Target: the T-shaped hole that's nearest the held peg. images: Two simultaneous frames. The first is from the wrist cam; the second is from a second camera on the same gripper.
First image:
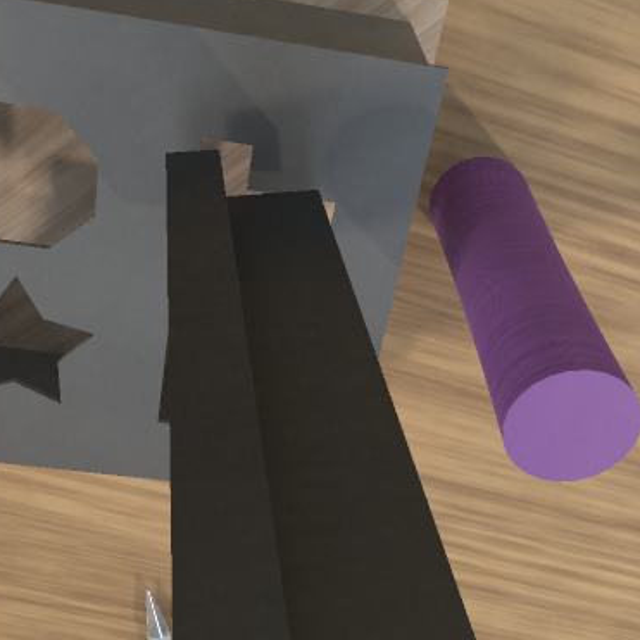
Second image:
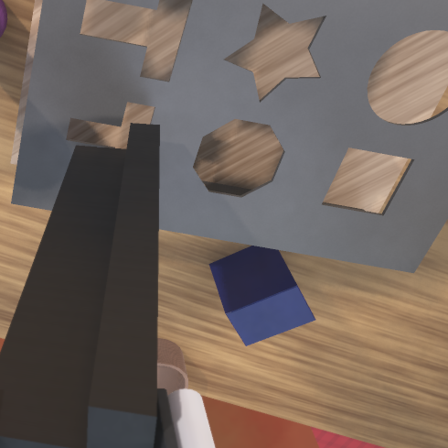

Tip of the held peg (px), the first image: (246, 214)
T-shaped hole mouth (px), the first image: (263, 212)
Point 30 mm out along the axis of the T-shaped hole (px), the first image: (259, 267)
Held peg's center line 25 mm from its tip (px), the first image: (255, 265)
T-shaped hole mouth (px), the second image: (106, 136)
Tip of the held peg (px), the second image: (115, 159)
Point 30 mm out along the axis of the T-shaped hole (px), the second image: (109, 166)
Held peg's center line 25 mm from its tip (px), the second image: (110, 186)
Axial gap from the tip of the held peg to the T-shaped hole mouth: 12.8 mm
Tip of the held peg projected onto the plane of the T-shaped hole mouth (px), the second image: (114, 146)
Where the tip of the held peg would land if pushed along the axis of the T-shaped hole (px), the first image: (248, 193)

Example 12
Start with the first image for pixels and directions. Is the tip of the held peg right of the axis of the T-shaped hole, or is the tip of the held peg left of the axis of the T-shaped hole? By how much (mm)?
4.4 mm left

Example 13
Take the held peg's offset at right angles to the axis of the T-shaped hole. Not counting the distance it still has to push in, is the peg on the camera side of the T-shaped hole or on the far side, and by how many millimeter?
On the camera side, 5.2 mm.

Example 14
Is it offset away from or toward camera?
Toward

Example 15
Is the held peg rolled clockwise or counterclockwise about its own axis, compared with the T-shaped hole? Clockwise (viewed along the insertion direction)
Counterclockwise

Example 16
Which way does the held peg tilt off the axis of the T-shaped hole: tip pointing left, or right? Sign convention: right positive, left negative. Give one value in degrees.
-8

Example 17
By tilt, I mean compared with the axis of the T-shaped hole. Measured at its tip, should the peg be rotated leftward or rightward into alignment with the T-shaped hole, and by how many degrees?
Rightward, 8°

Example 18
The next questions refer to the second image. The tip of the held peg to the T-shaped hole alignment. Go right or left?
Left

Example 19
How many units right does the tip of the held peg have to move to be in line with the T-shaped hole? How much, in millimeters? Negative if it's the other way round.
-3.0
